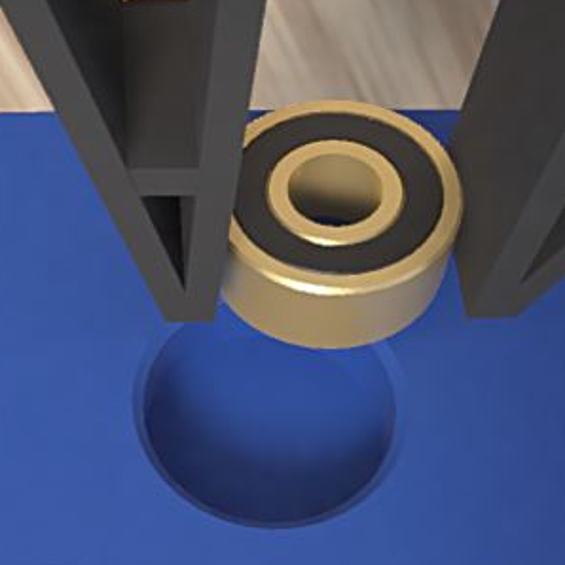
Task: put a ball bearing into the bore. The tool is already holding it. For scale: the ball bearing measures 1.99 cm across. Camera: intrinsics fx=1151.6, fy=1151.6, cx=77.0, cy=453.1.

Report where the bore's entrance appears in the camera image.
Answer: [269, 400]
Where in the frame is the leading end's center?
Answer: [324, 250]
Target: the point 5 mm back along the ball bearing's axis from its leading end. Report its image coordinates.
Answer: [331, 212]
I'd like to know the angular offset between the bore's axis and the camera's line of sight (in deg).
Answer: 27°
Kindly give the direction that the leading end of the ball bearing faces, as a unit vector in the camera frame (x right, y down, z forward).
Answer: [0.08, 0.47, 0.88]
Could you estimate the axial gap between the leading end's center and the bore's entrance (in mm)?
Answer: 0.9 mm
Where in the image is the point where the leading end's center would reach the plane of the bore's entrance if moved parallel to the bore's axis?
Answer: [323, 256]
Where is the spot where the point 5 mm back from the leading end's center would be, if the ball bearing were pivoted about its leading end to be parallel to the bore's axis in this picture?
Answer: [333, 216]
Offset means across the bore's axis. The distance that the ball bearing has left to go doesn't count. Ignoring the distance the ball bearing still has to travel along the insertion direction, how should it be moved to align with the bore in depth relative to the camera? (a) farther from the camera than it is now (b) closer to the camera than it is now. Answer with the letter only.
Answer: b
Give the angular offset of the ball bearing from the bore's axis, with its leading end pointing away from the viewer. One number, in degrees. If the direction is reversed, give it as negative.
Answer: -4
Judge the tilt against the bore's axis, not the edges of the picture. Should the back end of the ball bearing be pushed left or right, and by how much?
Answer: Right, 2°
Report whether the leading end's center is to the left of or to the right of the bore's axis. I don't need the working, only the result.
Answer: right
